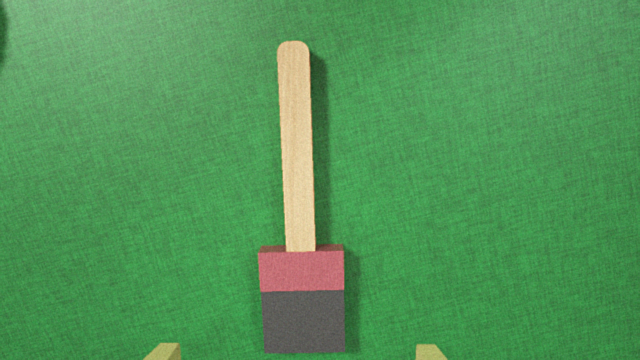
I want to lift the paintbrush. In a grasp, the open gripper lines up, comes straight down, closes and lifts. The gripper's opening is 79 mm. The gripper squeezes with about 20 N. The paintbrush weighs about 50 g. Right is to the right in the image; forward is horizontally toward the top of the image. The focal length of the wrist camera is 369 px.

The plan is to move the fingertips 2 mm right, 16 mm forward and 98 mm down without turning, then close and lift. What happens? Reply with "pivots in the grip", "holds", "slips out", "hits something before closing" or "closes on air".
closes on air

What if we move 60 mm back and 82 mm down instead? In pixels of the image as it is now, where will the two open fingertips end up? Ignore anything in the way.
(240, 357) and (376, 358)

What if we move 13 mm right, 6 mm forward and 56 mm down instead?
(251, 269) and (414, 269)
